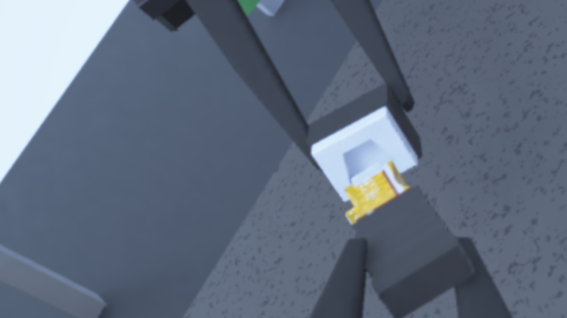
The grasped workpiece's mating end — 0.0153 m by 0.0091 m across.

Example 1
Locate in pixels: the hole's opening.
(364, 159)
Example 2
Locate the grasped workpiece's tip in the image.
(372, 182)
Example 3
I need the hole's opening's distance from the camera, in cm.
27.1 cm
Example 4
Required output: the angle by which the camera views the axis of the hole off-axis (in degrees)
26
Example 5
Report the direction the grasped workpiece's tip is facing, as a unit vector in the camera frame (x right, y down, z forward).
[-0.16, -0.21, 0.96]
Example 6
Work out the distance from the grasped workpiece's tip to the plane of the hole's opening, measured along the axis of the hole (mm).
30.8
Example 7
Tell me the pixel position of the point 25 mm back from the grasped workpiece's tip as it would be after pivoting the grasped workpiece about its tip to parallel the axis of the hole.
(373, 226)
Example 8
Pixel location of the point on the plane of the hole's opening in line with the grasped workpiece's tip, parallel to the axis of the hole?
(372, 138)
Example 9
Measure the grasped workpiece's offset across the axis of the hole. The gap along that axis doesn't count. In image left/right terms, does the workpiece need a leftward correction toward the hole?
Yes
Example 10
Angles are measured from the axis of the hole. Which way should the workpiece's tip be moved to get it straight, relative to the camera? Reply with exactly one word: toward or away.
toward
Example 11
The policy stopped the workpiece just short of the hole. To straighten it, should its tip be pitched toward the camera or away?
Its tip should be pitched toward the camera.
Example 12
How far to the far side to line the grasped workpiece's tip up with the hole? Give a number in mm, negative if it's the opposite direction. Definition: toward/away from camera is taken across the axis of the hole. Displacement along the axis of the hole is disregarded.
7.4
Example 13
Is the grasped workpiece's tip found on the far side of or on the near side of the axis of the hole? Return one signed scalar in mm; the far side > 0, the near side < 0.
-7.4
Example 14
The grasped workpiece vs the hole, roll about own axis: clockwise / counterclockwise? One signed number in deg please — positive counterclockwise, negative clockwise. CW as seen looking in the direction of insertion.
-1
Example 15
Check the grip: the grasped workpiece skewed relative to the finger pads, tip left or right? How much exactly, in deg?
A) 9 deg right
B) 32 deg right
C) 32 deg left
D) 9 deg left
D
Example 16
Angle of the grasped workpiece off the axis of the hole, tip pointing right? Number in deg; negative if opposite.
-7
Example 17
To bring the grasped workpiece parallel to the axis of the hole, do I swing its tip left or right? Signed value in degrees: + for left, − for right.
-7
